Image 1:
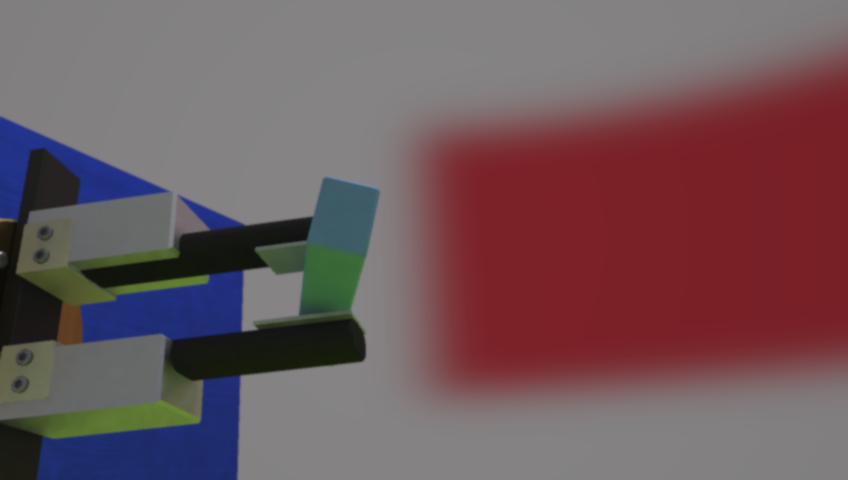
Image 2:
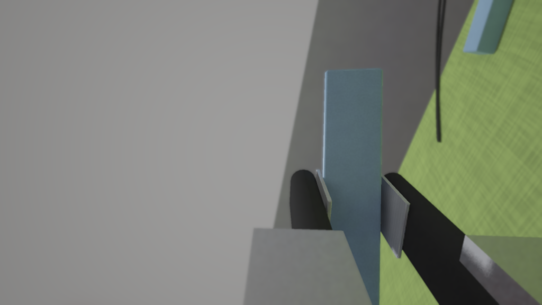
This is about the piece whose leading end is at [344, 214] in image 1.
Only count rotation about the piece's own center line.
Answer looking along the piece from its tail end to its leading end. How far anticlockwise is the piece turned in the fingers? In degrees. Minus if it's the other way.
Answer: 13
